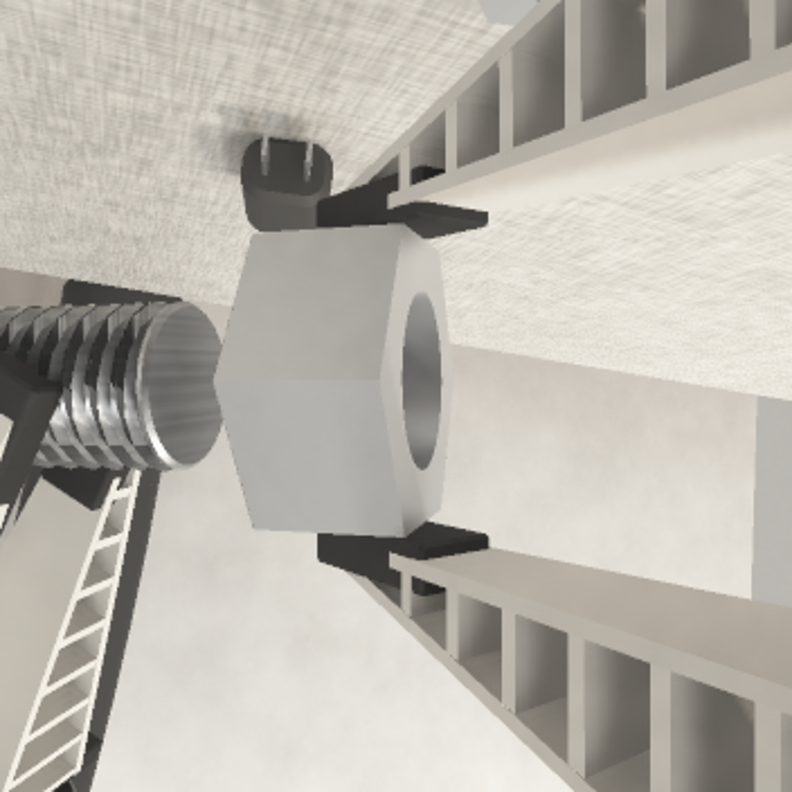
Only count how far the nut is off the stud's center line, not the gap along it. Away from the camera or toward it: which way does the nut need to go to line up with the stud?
toward
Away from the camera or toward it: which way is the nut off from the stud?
away
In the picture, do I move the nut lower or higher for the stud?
Move it lower in the picture.
